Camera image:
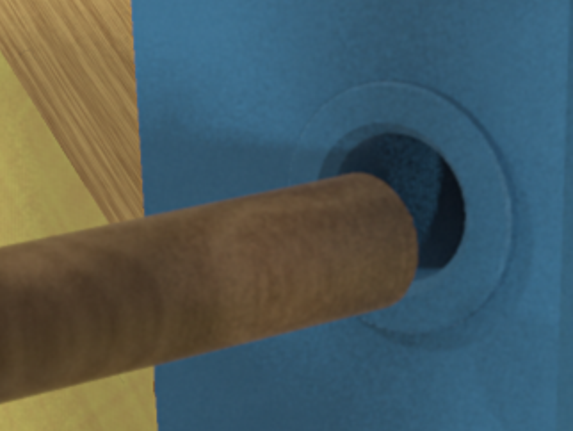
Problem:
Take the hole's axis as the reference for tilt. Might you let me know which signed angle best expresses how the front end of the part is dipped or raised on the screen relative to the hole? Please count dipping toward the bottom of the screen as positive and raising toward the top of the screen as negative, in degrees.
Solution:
+4°
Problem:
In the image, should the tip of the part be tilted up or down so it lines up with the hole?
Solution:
up
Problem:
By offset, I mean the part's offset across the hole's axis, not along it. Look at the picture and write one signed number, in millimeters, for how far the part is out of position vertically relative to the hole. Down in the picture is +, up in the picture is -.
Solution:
+3.0 mm
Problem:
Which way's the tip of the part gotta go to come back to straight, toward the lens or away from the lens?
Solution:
Away
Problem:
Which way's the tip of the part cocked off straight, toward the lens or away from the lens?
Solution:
Toward
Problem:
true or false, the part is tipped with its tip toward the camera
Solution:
true
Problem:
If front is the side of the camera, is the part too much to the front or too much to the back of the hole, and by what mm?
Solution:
Too much to the front, 4.1 mm.
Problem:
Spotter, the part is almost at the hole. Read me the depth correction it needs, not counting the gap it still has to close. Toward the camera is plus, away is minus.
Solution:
-4.1 mm
